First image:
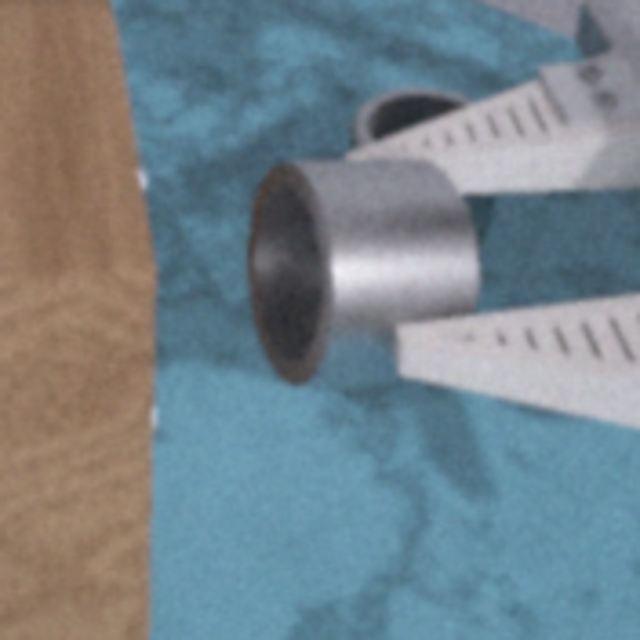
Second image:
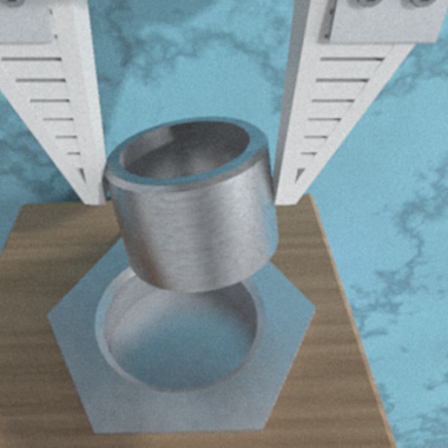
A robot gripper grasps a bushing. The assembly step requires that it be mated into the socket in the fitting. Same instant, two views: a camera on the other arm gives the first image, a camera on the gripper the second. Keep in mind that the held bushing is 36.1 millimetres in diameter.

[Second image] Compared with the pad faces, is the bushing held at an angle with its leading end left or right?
right
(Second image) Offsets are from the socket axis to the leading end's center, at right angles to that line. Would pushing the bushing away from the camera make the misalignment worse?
Yes
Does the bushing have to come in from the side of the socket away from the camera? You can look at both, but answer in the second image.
Yes
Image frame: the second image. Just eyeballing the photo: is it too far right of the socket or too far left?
It's too far right.
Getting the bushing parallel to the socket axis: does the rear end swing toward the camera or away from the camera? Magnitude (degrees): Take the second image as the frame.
9° toward
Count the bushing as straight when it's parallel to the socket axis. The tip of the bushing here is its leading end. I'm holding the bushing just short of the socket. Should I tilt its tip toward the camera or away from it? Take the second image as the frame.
Away from the camera.
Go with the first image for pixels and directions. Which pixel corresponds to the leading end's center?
x=286, y=273
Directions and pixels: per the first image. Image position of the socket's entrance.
x=129, y=251
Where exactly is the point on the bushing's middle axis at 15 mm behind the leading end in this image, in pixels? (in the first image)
x=371, y=269
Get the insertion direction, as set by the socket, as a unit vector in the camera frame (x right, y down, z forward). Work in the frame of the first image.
[-0.99, 0.07, -0.11]
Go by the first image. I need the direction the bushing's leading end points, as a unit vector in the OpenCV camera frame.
[-0.95, 0.03, -0.30]
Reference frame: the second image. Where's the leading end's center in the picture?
x=202, y=240
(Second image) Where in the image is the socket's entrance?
x=180, y=311
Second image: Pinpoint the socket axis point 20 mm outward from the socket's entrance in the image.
x=175, y=258
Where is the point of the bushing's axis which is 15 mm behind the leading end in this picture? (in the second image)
x=191, y=186
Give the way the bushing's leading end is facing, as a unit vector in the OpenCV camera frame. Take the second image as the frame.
[0.17, 0.88, 0.44]
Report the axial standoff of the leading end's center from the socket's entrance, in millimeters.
25
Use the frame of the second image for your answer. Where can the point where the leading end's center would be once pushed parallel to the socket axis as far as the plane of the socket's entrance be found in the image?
x=204, y=307
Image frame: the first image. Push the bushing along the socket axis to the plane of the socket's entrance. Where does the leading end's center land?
x=133, y=284
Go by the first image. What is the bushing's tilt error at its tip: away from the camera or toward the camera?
The tip is off by 11° toward the camera.
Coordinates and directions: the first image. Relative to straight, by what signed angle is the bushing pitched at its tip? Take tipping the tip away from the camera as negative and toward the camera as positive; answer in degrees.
+11°
